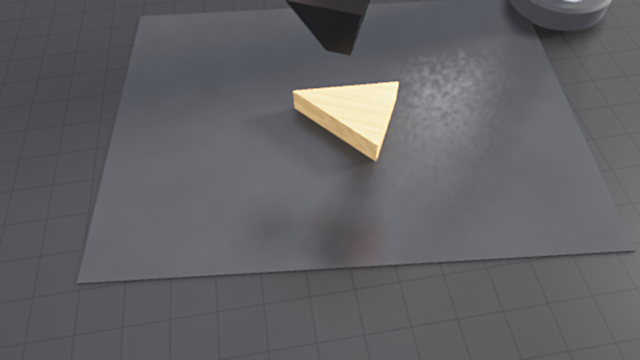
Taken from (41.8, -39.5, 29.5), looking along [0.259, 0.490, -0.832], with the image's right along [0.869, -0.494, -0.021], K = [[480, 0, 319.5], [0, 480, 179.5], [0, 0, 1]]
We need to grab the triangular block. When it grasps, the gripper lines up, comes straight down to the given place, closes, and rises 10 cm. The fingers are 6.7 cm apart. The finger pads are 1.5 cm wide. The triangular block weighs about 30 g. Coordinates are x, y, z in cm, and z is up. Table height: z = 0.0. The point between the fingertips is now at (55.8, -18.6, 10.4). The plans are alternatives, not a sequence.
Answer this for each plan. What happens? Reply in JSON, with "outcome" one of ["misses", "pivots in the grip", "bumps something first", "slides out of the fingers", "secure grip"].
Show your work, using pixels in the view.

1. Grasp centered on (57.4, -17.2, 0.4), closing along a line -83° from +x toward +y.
Open fingertips: (333, 77) and (384, 125)
Their height above the table: 0.4 cm
Way in: a finger hits the triangular block at (379, 117).
Answer: {"outcome": "bumps something first"}

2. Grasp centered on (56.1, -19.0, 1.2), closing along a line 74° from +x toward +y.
Open fingertips: (345, 84) and (369, 147)
Their height above the table: 1.2 cm
Way in: a finger hits the triangular block at (372, 142).
Answer: {"outcome": "bumps something first"}

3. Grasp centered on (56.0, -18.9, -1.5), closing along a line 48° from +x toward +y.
Open fingertips: (347, 167) and (361, 105)
Their height above the table: -1.5 cm
Way in: a finger hits the table at (370, 94).
Answer: {"outcome": "bumps something first"}
